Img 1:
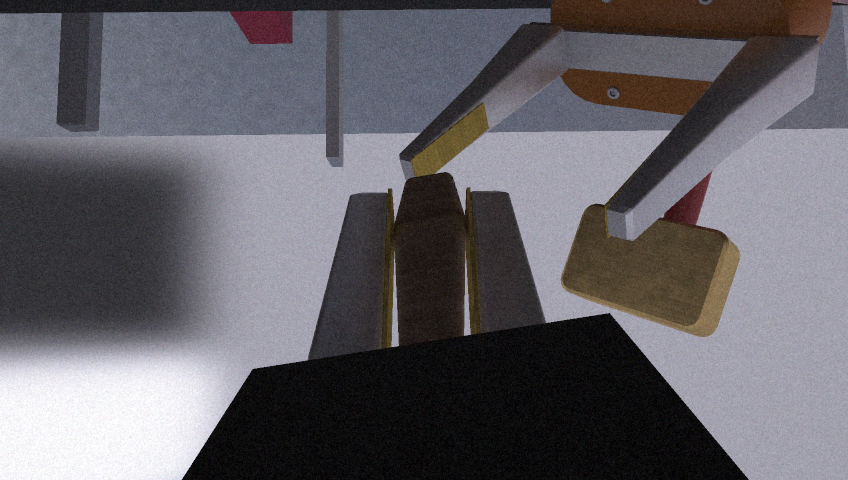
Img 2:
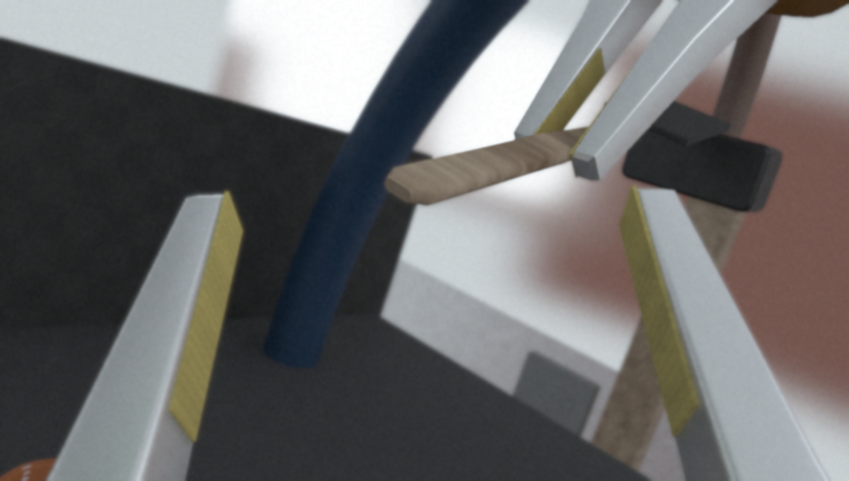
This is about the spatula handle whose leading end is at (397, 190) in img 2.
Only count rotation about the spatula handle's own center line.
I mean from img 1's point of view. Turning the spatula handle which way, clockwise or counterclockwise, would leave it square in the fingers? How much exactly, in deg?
Clockwise, 9°
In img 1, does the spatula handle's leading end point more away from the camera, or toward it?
Away
